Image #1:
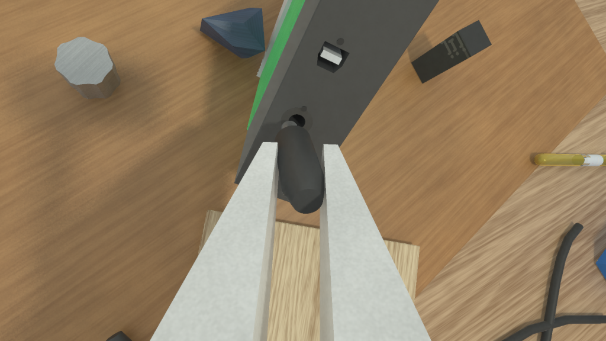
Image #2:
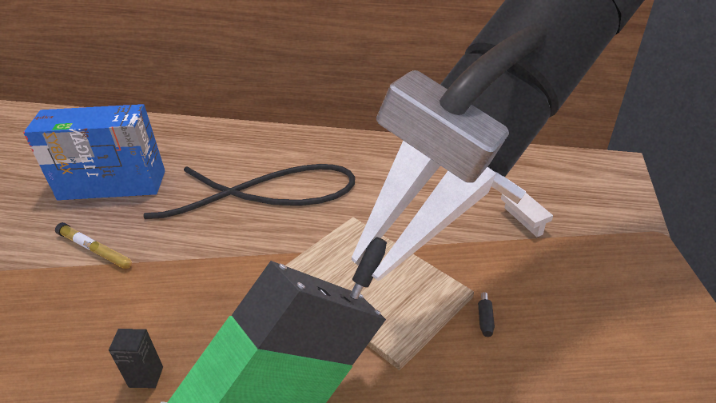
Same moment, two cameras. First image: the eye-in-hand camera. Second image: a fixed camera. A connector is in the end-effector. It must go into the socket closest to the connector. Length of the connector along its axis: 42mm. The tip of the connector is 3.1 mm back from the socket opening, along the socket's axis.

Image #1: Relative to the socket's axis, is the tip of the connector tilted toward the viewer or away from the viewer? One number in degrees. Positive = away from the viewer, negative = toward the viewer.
7.8

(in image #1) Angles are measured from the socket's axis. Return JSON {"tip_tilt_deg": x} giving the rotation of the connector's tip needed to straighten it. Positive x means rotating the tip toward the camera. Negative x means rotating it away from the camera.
{"tip_tilt_deg": 7.8}

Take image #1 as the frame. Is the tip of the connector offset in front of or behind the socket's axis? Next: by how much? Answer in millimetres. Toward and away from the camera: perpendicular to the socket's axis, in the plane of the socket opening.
0.5 mm behind

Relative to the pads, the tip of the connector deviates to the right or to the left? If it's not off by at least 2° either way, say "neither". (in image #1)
left
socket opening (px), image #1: (296, 121)
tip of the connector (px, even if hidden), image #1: (289, 127)
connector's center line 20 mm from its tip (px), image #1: (296, 156)
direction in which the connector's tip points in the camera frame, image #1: [-0.14, -0.54, 0.83]
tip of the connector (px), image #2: (353, 298)
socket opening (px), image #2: (346, 299)
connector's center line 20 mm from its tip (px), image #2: (366, 270)
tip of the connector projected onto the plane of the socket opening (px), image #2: (350, 301)
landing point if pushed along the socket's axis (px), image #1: (289, 122)

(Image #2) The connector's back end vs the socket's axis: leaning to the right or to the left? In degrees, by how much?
9.9° left

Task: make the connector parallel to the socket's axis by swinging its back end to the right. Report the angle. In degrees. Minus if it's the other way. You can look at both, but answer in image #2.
9.9
